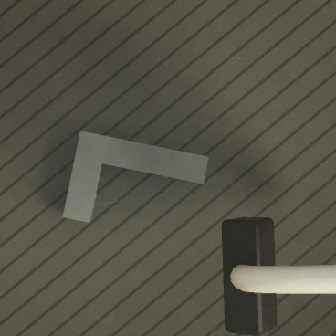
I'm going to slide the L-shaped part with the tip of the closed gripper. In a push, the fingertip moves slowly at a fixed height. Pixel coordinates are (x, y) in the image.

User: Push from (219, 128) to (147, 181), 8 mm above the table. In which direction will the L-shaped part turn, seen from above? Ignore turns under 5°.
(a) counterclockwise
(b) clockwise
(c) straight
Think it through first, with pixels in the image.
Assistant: In the image, it goes mostly left.
The center of mass is at (122, 168).
The push's line passes below the center of mass.
Pushing left, below the center of mass, turns it clockwise.
Answer: b
